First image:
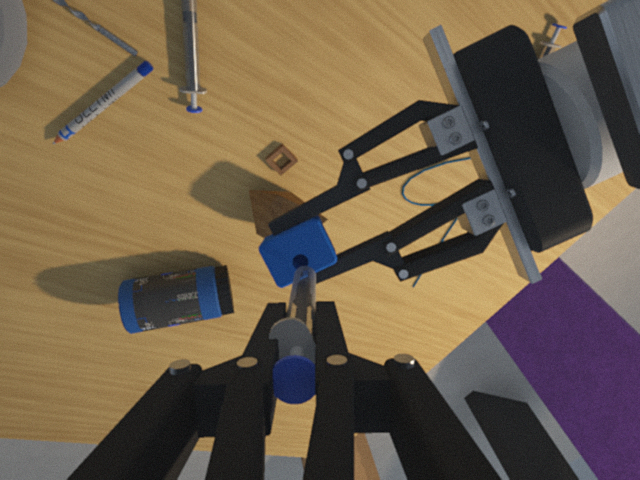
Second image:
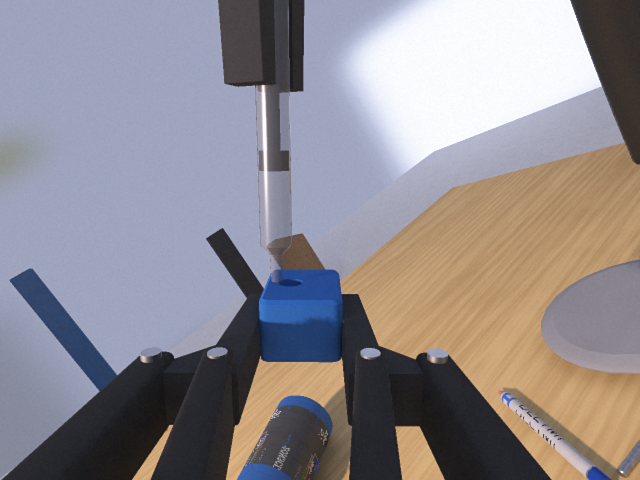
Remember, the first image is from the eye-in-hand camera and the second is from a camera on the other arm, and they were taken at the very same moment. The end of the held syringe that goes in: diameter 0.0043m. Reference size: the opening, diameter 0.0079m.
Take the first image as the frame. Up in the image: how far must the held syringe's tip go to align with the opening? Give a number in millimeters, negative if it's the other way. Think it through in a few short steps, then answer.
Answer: Leading end at [305, 269], opening at [300, 262]
Gap along the axis ≈ 0.8 mm
Pushed straight in, it lands at [305, 269]
Its miss has a component of 7.2 px down in the image
Scale that way ≈ 2.0 px/mm
Offset = 7.2 / 2.0 = 3.6 mm
Answer: 3.6
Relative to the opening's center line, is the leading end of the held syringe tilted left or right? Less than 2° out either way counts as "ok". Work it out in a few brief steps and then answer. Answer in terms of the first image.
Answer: Leading end at [305, 269]
50 mm back along its center line: [302, 304]
If it were straight, that would be at [302, 304]
The difference has a component of 0.0 px left
At about 2.73 px/mm, that's 0.0 / 2.73 = 0.0 mm
Its tail end leans asin(0.0 / 50) = 0° that way
Answer: ok
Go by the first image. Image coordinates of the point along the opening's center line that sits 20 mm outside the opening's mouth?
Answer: [298, 273]
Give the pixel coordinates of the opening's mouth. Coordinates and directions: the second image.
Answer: [290, 282]
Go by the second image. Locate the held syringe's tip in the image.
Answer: [276, 280]
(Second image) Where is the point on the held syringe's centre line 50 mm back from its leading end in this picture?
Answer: [273, 119]
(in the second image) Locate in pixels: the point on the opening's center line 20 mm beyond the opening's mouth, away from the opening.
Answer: [289, 221]
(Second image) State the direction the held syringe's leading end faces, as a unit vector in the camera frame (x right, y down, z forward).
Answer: [0.00, 0.98, 0.22]
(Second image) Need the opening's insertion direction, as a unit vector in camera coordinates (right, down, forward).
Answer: [0.00, 0.98, 0.22]
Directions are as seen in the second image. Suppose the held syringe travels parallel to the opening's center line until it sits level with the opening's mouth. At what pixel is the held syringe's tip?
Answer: [277, 283]
